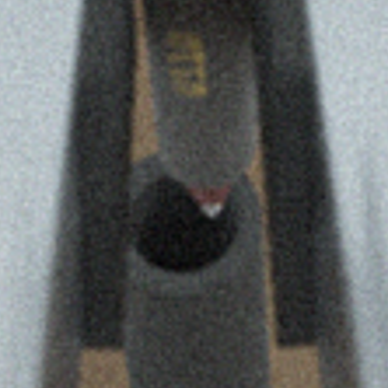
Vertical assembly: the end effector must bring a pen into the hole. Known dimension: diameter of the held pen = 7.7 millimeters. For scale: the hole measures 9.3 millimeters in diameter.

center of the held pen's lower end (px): (211, 210)
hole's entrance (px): (182, 218)
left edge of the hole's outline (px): (126, 223)
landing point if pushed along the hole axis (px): (212, 217)

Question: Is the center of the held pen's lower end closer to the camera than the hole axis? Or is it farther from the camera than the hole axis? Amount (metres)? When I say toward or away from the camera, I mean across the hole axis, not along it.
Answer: 0.0002 m closer

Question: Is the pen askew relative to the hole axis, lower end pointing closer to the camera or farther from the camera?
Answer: farther

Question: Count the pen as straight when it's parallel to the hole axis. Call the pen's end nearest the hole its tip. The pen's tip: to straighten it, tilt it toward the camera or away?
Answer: Toward, by 7°.
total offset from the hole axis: 0.0025 m
